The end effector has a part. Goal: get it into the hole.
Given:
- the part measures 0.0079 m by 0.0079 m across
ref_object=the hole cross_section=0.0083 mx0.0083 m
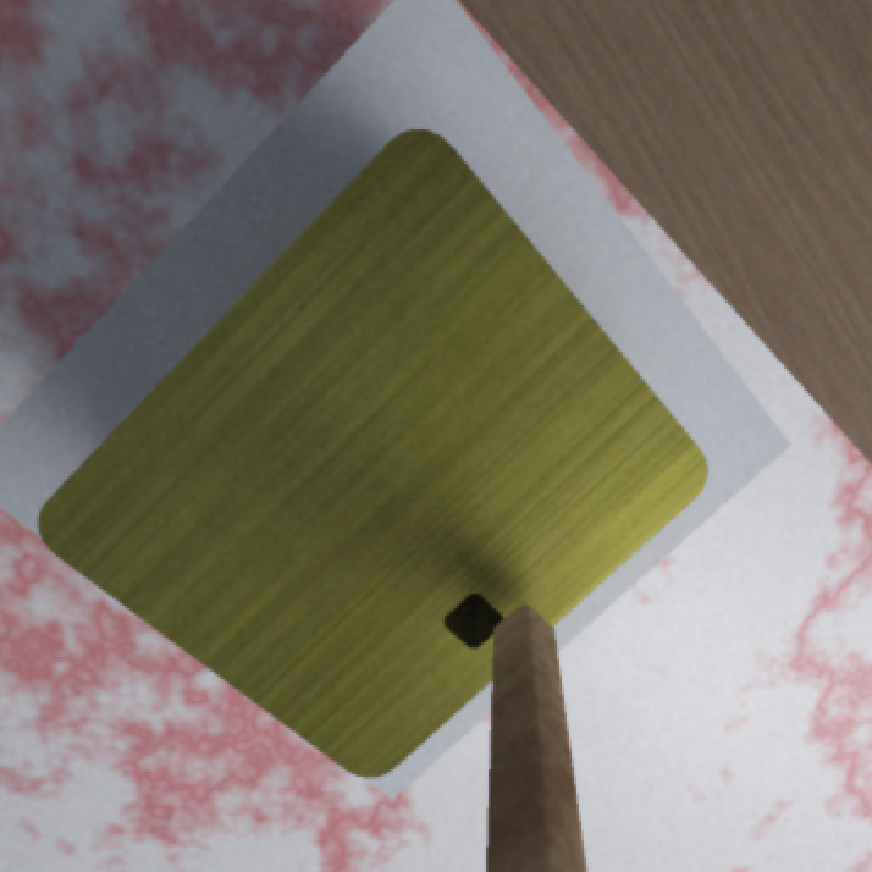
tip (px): (524, 631)
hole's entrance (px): (474, 621)
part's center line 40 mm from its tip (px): (533, 815)
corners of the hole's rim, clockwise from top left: (439, 621), (474, 589), (508, 621), (473, 652)
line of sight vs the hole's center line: 24°
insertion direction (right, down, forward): [-0.14, -0.32, 0.94]
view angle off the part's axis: 30°
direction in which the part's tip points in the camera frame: [-0.07, -0.40, 0.91]
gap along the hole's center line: 8 mm
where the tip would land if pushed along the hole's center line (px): (519, 612)
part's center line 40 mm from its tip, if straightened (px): (561, 788)
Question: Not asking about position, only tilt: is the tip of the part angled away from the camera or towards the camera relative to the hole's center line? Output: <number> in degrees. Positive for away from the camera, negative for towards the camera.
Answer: -4
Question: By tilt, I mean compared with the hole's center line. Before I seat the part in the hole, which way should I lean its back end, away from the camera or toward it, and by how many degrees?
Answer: Toward the camera, by 4 degrees.
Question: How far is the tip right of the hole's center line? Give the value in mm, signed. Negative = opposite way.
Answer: 8
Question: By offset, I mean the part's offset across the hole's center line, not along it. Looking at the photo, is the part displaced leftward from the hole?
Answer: No
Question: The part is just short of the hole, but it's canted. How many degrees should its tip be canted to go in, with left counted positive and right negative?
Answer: +5°
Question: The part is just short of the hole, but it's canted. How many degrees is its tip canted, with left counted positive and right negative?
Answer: -5°
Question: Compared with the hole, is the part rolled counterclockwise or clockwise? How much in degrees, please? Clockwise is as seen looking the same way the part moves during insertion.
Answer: counterclockwise, 1°
